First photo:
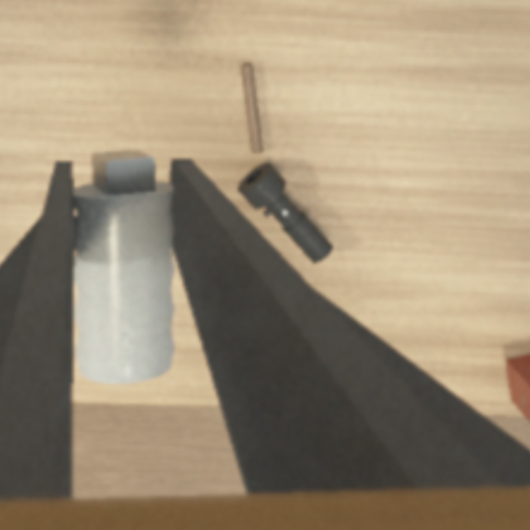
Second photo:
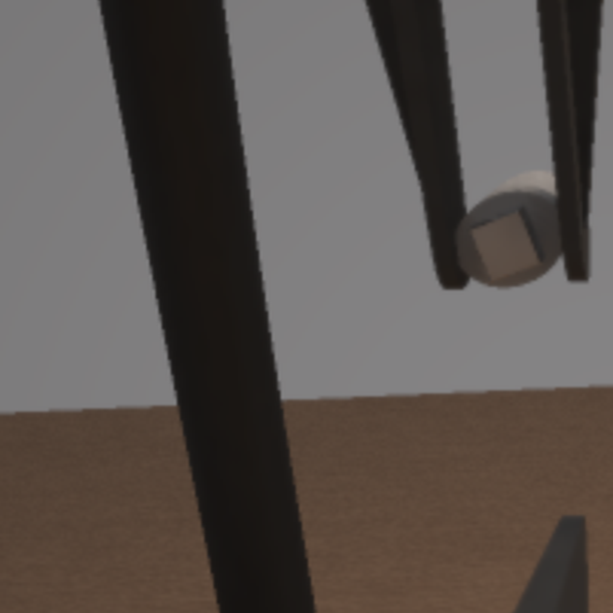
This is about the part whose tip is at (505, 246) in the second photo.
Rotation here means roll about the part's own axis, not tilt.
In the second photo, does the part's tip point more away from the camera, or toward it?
Toward
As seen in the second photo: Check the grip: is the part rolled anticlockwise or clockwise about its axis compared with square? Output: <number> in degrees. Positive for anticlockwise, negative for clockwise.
17
